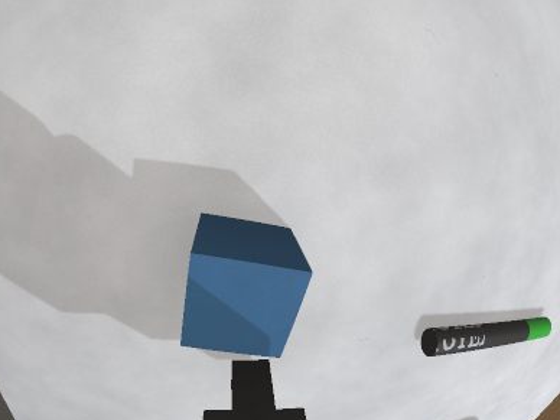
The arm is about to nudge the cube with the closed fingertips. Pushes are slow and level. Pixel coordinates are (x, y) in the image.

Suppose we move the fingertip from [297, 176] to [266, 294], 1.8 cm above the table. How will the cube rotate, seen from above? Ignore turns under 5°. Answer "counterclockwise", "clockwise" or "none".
clockwise

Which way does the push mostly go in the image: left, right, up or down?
down
